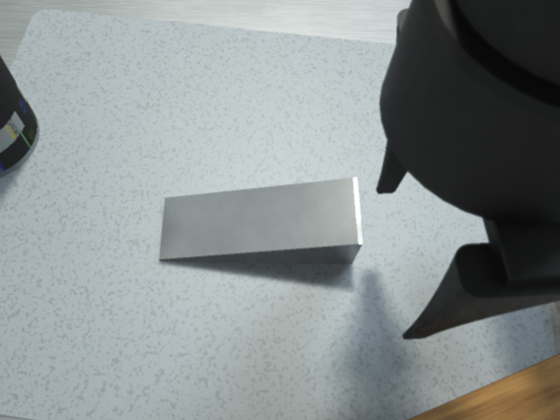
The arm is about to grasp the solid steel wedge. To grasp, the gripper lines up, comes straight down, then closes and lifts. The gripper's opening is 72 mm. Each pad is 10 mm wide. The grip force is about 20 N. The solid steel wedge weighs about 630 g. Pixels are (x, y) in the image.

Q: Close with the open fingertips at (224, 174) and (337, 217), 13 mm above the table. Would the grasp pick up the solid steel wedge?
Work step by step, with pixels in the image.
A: Way in: a finger hits the solid steel wedge at (347, 199).
Answer: No.
